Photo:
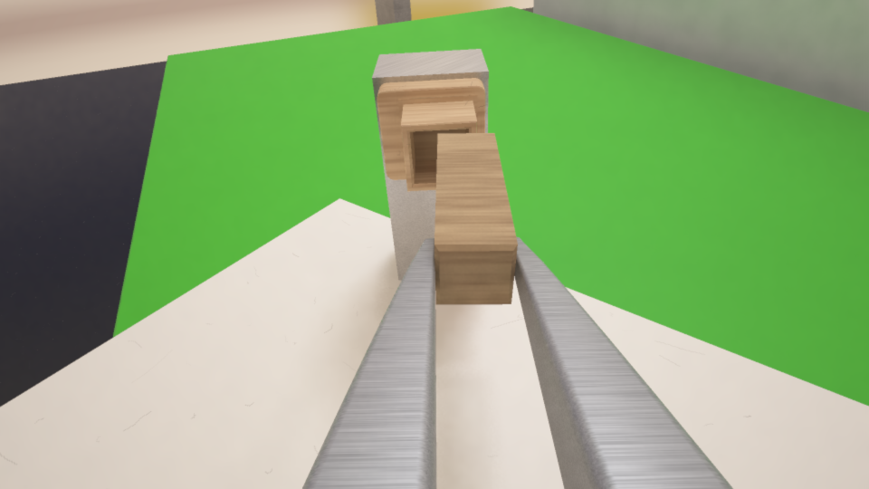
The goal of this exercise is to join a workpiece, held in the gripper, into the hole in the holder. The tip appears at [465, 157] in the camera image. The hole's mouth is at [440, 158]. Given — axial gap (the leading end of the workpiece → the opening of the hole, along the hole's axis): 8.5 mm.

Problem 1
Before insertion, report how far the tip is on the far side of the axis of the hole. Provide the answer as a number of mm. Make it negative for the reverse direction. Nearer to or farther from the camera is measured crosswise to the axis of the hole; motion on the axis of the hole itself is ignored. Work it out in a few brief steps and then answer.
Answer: Tip at [465, 157], hole at [440, 158]
Gap along the axis ≈ 8.5 mm
Pushed straight in, it lands at [464, 147]
Its miss has a component of 8.0 px closer to the camera
Scale that way ≈ 2.33 px/mm
Offset = 8.0 / 2.33 = 3.4 mm
=> -3.4

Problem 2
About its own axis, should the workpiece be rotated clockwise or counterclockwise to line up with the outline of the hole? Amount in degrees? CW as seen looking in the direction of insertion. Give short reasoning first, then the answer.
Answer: Across its tip, its midline runs from [441, 157] to [489, 157]
Matched to the hole, that would run from [441, 158] to [489, 156]
So it's rolled about 2° clockwise
=> Counterclockwise, 2°

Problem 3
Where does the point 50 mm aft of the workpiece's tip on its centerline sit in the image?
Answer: [471, 235]

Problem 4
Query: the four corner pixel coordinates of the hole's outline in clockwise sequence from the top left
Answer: [409, 132], [469, 129], [469, 182], [414, 185]

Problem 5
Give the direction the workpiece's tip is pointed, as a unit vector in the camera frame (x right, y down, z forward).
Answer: [0.02, -0.60, 0.80]

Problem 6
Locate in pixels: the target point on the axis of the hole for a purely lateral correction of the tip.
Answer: [441, 168]
